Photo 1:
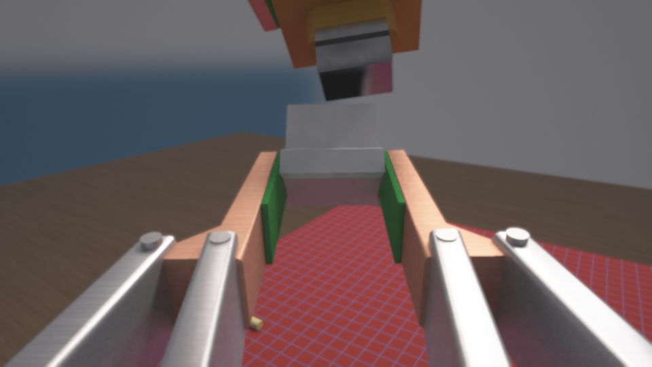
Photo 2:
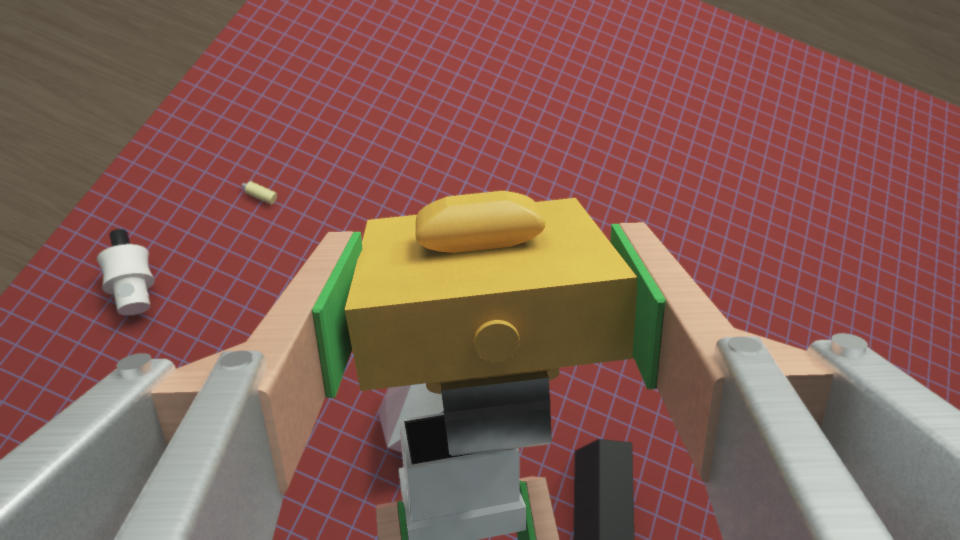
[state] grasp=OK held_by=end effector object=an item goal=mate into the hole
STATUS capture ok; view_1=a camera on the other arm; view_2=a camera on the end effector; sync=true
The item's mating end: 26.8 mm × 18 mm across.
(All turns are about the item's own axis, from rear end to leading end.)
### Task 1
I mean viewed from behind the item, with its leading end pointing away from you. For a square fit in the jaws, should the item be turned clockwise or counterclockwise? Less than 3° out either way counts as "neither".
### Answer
Clockwise
